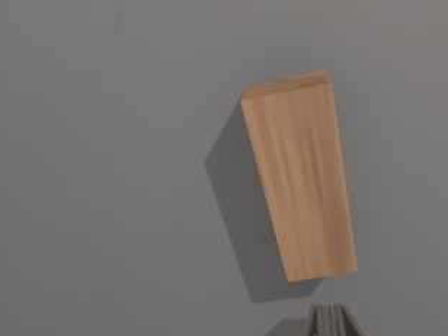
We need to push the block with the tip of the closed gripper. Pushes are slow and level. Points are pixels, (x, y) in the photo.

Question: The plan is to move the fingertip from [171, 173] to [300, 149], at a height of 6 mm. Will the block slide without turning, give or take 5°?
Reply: No

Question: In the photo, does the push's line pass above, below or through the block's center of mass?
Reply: Above it

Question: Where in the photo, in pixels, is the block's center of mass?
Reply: [305, 185]

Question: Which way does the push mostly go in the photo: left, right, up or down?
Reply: right
